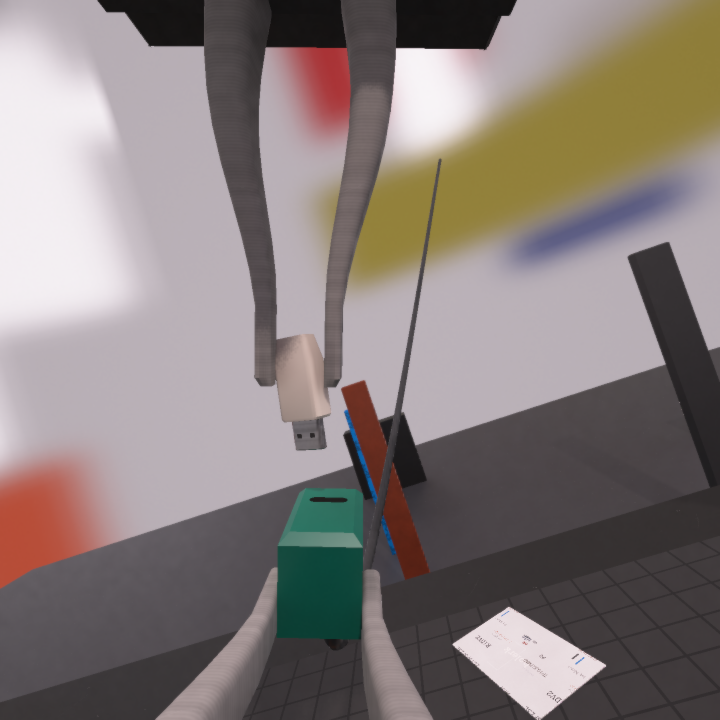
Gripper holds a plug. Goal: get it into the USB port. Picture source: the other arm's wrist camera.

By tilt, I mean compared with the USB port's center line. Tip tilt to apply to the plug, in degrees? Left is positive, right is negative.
+9°
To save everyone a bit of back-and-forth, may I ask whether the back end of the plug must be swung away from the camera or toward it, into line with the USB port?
Toward
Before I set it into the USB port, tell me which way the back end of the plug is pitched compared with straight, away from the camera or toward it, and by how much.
Away from the camera by 5°
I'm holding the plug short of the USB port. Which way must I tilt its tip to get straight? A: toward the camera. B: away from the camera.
B
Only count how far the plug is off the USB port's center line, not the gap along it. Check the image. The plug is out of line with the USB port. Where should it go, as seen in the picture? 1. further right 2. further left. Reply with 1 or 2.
1
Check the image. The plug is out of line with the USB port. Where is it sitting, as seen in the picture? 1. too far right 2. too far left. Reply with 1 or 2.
2
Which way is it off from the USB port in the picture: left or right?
Left
